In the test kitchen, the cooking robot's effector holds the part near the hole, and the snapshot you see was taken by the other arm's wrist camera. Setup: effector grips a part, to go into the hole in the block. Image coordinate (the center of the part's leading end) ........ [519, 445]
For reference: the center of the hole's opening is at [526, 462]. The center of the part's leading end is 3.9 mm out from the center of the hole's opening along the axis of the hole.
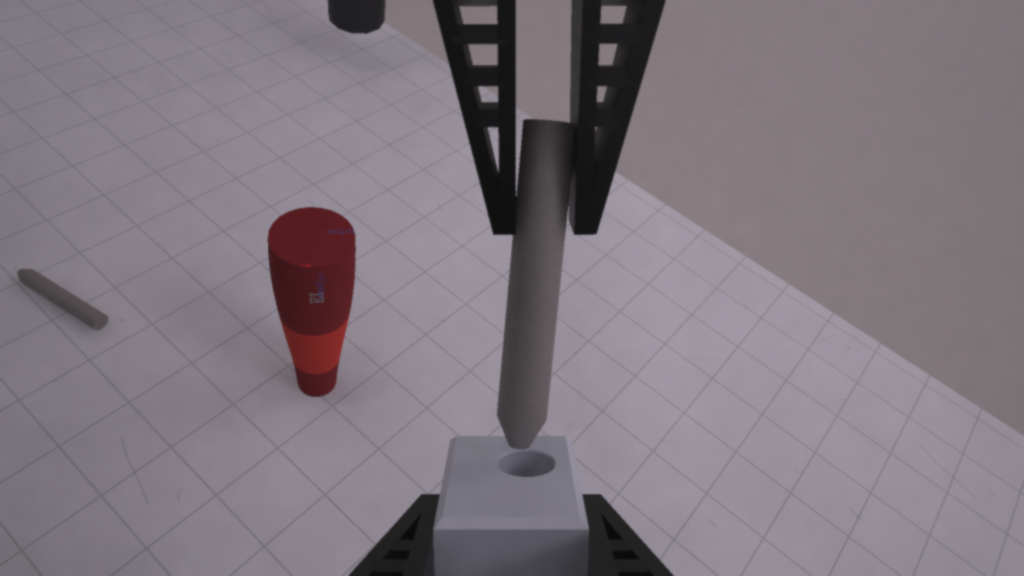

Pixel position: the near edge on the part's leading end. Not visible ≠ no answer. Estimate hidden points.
[519, 449]
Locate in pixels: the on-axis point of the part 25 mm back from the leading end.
[531, 318]
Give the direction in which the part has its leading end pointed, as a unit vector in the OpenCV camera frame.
[-0.09, 0.99, 0.15]
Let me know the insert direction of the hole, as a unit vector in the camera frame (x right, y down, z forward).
[0.00, 0.97, 0.22]
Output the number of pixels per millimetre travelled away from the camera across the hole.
2.4
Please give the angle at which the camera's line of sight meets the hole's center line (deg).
63
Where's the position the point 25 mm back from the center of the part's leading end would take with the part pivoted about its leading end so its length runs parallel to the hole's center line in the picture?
[519, 320]
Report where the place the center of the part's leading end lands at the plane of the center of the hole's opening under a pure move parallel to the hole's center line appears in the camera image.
[519, 464]
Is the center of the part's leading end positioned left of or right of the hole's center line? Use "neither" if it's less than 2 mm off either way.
neither
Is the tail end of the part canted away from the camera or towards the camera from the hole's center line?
away
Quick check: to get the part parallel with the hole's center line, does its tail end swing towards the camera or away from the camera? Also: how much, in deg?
5° towards
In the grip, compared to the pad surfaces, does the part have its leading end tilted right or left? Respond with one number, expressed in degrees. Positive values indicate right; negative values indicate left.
-5
